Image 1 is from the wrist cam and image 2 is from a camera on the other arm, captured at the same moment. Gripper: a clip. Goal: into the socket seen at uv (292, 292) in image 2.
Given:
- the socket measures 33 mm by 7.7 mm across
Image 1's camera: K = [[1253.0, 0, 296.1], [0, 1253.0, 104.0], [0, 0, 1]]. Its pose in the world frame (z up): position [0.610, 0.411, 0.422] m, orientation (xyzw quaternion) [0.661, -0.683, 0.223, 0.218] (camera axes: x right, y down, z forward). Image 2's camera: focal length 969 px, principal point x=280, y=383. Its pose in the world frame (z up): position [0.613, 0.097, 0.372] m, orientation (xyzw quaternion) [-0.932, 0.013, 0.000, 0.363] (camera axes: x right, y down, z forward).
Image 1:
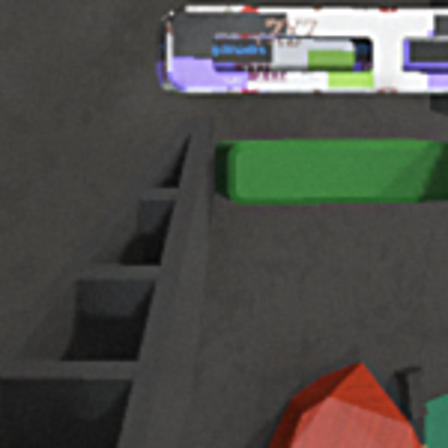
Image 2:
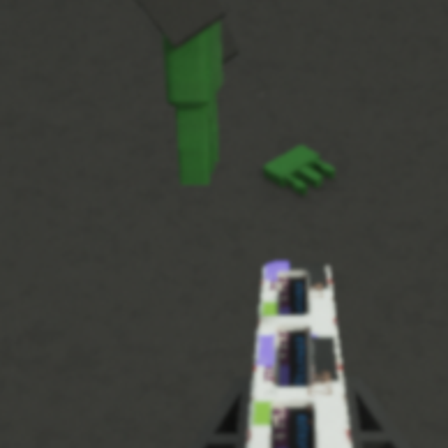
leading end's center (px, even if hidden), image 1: x=297, y=163
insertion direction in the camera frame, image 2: [0.02, 0.92, 0.40]
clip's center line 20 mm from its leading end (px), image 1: x=324, y=168
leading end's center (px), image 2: x=200, y=171
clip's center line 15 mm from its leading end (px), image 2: x=197, y=102
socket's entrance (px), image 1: x=294, y=54
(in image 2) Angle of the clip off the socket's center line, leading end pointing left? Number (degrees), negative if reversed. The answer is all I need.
0
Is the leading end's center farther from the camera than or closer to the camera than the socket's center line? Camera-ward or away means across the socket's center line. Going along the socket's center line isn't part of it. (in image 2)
farther
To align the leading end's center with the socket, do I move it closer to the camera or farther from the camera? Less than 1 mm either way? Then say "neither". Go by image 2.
closer
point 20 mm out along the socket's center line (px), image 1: x=317, y=49
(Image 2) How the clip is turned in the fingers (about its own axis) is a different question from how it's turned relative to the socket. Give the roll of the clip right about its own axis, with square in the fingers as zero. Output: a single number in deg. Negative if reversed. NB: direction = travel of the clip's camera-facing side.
0
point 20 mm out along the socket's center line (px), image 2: x=291, y=206
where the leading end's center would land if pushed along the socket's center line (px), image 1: x=268, y=157
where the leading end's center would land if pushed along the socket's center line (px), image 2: x=206, y=286
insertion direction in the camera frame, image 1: [-0.22, 0.00, 0.98]
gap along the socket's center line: 27.1 mm
